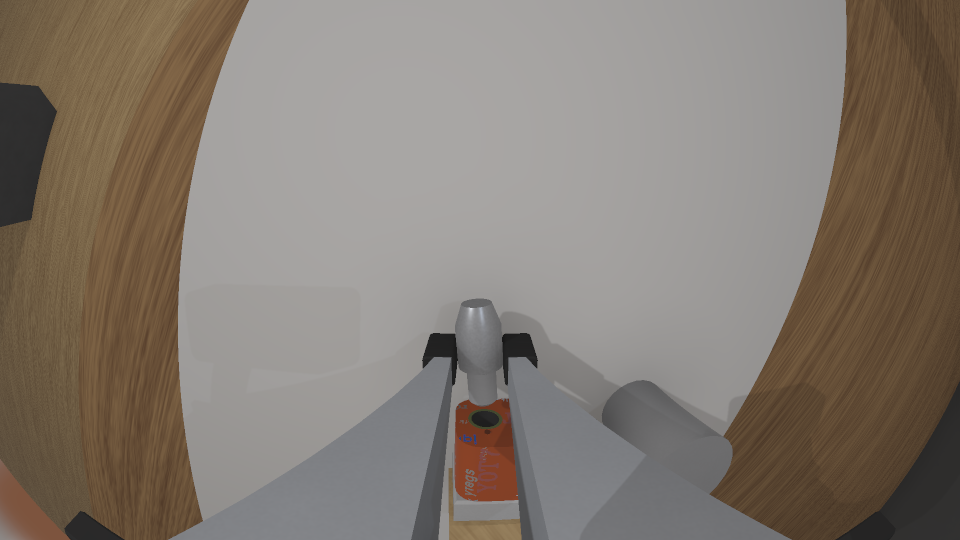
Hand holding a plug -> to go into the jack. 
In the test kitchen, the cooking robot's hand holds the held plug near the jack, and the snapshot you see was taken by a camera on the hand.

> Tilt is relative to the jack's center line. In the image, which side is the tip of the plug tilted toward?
Right
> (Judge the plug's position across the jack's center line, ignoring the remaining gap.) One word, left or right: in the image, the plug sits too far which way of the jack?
left
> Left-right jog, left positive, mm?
-1.1 mm
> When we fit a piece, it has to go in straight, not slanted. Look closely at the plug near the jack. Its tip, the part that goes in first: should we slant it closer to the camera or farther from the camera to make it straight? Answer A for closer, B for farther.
B
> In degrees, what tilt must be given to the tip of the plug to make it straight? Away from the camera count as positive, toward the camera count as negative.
+1.6°
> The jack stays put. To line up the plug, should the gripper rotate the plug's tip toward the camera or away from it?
Rotate the tip 1.6° away from the camera.
